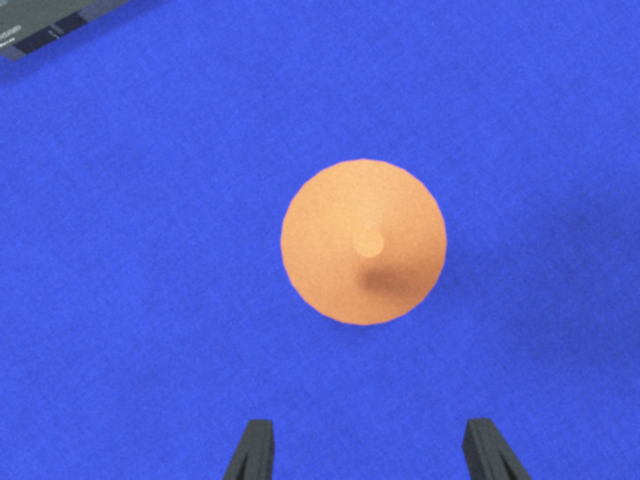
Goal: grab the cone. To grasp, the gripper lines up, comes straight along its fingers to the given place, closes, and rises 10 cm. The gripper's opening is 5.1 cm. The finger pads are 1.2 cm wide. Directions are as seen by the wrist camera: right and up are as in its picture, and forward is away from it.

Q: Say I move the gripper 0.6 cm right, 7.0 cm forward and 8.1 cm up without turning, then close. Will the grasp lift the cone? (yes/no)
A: no

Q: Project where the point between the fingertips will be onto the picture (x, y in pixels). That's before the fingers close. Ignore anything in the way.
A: [365, 172]

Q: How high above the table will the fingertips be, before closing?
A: 2.1 cm

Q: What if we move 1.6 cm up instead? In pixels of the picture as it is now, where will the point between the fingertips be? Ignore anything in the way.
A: [368, 374]
